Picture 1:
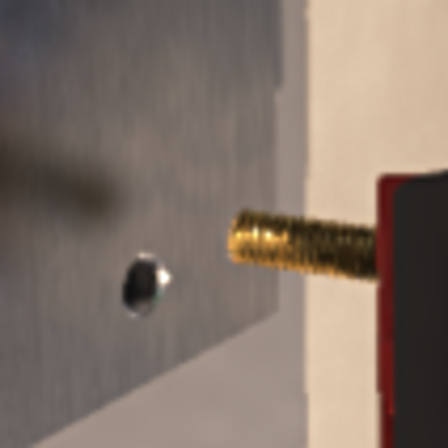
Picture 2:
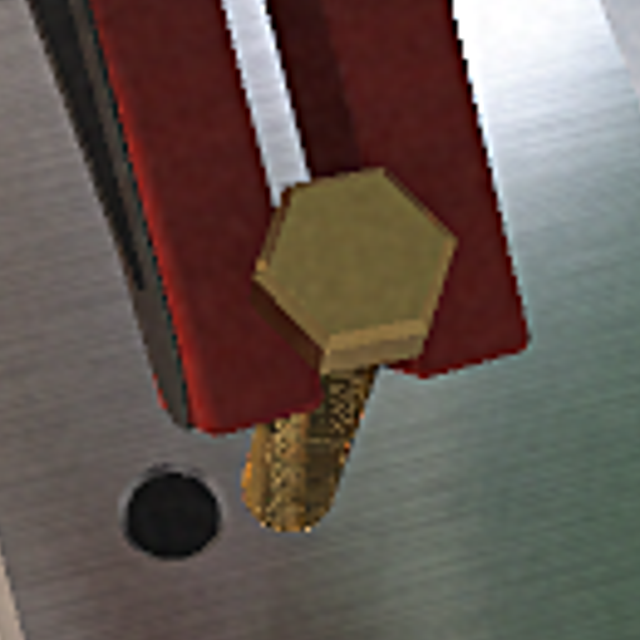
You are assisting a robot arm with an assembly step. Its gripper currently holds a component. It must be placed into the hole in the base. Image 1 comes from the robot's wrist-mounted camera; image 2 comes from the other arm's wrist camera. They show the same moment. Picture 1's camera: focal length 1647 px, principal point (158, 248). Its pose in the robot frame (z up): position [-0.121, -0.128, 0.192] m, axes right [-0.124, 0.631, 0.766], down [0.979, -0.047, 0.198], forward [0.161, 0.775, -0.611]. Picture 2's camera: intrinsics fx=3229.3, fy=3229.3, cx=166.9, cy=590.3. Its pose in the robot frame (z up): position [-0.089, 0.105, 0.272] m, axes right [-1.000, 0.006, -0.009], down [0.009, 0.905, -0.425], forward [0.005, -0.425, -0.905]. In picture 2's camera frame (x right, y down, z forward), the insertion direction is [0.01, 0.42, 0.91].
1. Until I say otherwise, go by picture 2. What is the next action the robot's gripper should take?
Tilt the component's back end 4° to the left and 9° away from the viewer, pivoting on its tip. Shift the component 7 mm to the left and 3 mm away from the viewer. Then push it straight in.
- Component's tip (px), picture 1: (241, 235)
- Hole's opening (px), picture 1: (144, 285)
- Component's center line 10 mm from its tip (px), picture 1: (326, 247)
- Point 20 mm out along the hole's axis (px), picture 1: (294, 327)
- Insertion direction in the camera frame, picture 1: [-0.77, -0.20, 0.61]
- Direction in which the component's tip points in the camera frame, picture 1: [-0.86, -0.13, 0.50]
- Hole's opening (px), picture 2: (172, 512)
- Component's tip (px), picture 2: (288, 489)
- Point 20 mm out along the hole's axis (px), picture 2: (170, 364)
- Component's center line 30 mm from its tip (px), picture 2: (338, 315)
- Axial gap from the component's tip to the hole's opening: 10 mm
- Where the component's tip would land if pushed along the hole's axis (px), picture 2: (284, 556)
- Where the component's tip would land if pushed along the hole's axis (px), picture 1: (171, 219)
